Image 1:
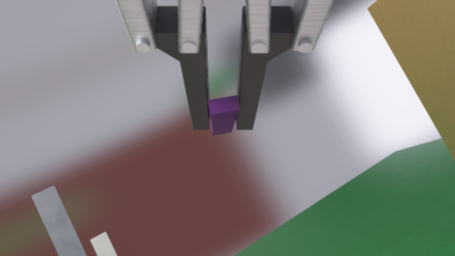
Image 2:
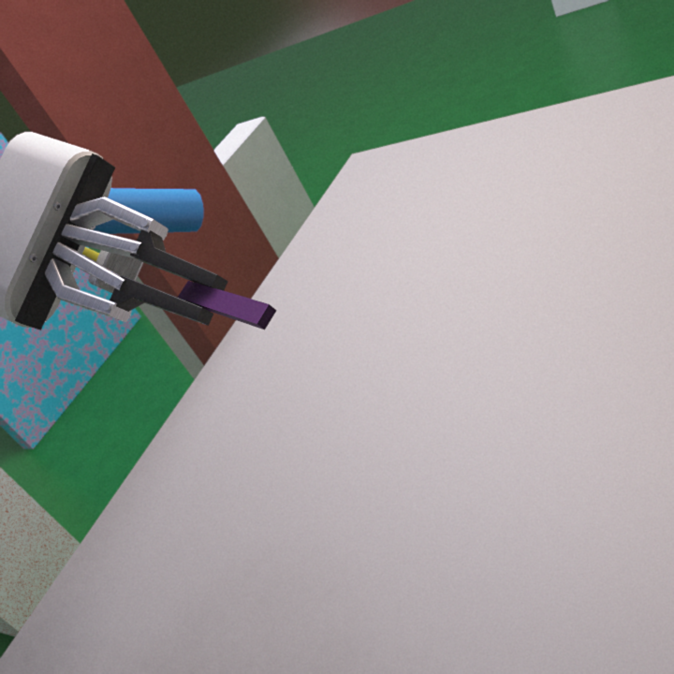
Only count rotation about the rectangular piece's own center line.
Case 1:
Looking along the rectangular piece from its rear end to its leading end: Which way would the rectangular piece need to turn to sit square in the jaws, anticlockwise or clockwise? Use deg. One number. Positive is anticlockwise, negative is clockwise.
-10

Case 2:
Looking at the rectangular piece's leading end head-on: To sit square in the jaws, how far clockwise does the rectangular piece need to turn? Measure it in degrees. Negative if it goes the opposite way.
-10
